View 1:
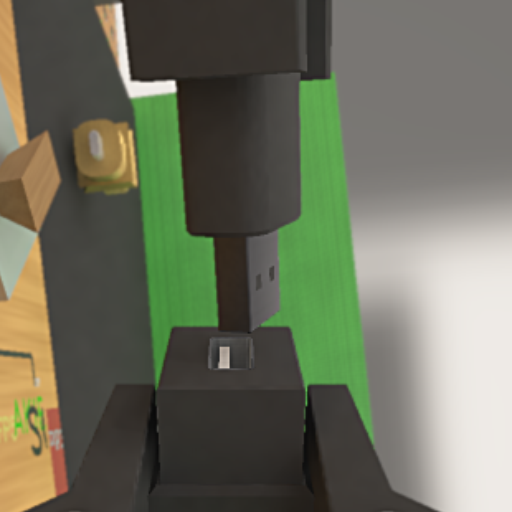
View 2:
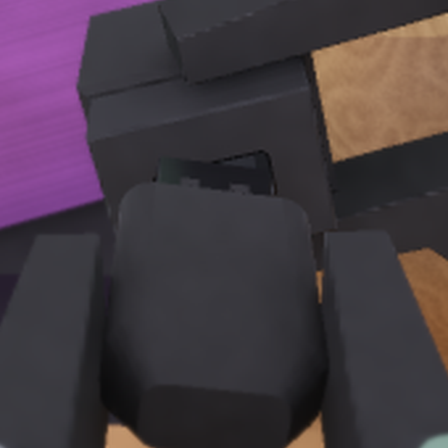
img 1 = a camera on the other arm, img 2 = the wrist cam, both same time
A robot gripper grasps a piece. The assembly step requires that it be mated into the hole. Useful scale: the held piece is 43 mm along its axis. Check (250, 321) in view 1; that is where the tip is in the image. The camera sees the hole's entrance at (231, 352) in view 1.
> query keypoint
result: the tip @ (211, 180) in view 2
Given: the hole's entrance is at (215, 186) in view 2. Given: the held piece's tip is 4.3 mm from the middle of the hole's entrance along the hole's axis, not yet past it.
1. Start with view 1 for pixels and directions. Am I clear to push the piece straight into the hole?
Not yet. Tilt the piece's tail end 3 degrees to the right and 2 degrees toward the viewer, pivoting on its tip. Turn it 21 degrees anticlockwise, as seen from its tail end. Shift the piece 2.5 mm to the left. Then guide it straight in.
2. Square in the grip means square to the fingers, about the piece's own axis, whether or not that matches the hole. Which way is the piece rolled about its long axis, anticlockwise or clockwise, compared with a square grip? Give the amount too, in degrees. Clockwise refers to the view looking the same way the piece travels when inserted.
8 degrees clockwise
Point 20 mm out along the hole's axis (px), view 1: (231, 196)
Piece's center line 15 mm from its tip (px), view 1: (245, 201)
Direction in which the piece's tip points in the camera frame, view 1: [0.05, 0.92, 0.39]
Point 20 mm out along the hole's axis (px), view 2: (222, 265)
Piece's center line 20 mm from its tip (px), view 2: (212, 273)
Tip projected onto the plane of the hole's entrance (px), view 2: (210, 165)
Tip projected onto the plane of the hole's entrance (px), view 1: (250, 352)
